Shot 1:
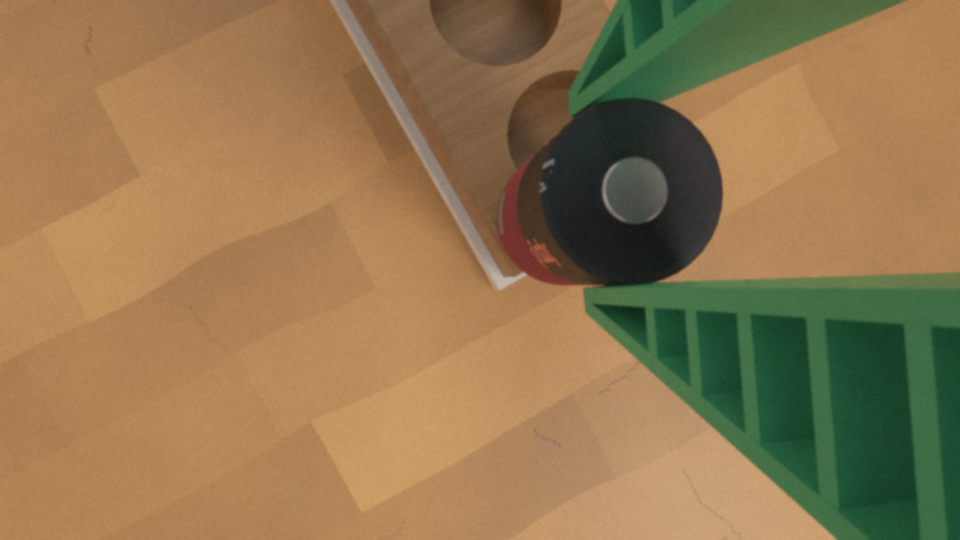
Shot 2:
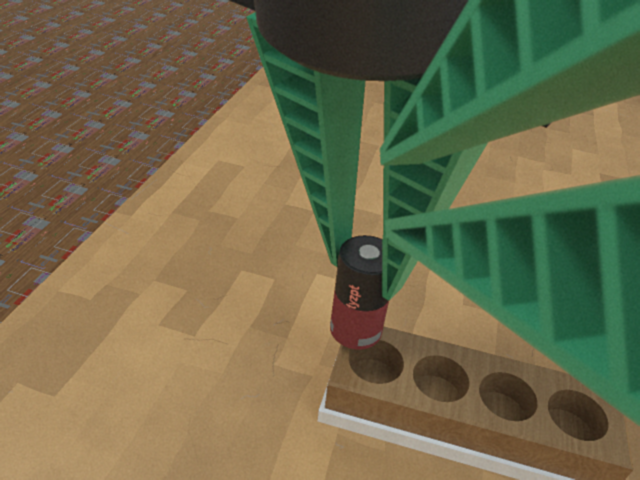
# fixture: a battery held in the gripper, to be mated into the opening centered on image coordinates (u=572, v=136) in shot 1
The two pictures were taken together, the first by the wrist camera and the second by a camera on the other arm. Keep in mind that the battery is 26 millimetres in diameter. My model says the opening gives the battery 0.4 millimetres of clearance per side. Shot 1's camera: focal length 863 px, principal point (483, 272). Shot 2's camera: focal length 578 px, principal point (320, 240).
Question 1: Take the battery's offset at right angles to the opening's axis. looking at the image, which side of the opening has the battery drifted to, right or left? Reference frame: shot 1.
left

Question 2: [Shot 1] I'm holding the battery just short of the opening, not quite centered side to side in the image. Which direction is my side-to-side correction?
Rightward.

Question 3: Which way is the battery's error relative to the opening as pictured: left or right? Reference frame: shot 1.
Left

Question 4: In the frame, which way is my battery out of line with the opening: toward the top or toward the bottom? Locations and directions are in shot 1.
bottom

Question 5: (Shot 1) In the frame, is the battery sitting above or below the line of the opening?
Below

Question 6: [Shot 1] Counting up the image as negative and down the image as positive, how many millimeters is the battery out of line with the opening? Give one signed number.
+17 mm
